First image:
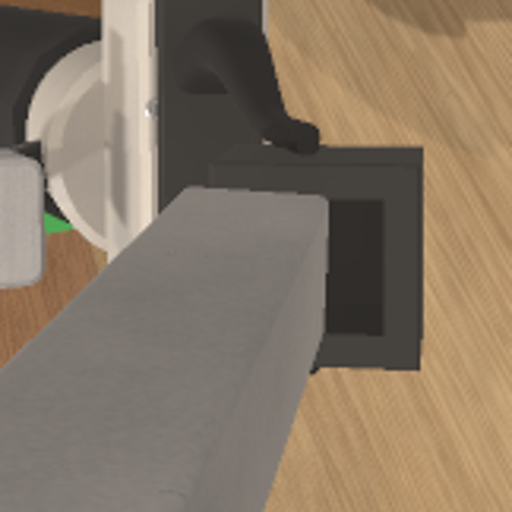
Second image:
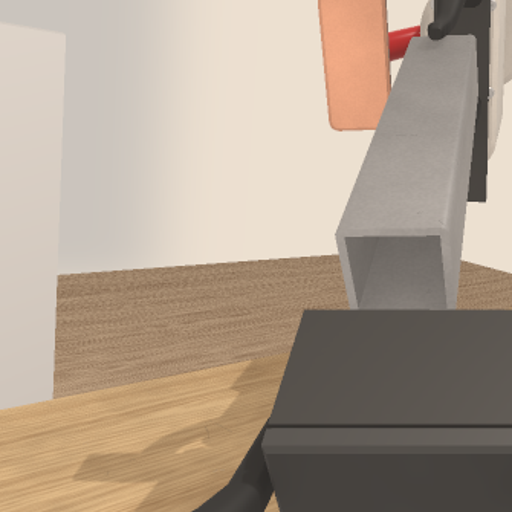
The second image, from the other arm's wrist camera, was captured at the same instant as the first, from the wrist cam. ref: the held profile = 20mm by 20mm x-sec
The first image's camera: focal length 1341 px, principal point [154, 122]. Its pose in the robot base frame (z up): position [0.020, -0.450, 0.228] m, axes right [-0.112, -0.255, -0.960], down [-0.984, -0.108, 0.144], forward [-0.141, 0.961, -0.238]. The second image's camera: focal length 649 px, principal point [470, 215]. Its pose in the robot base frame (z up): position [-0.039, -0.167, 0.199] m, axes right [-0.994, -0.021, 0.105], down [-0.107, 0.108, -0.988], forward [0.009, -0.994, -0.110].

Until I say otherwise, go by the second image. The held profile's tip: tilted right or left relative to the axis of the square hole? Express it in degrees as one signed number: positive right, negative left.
-3

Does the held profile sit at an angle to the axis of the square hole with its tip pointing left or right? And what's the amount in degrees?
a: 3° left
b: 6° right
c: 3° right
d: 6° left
a

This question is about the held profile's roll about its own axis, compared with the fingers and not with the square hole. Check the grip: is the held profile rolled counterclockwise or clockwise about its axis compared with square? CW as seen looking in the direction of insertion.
Clockwise

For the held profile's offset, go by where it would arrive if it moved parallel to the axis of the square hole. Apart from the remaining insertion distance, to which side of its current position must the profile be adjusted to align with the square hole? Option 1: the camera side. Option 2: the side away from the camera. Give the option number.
2

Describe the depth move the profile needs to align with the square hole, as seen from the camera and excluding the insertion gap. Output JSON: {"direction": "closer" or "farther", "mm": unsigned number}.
{"direction": "farther", "mm": 5.6}

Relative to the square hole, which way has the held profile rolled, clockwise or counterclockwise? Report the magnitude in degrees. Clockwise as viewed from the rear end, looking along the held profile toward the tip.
Clockwise, 3°
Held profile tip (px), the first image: [252, 263]
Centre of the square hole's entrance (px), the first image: [313, 266]
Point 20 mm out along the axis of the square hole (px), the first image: [298, 296]
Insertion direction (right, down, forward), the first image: [0.22, -0.10, 0.97]
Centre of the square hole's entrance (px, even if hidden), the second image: [414, 380]
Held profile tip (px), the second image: [397, 274]
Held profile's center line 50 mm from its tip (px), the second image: [427, 145]
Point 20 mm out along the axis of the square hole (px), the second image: [422, 298]
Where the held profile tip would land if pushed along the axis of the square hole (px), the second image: [385, 352]
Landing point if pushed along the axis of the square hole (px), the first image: [271, 237]

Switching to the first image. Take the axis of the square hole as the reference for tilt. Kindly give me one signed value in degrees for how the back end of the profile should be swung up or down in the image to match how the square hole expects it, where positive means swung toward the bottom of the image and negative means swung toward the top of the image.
-3°

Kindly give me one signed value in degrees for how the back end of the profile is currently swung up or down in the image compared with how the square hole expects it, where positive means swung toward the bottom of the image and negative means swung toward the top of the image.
+3°
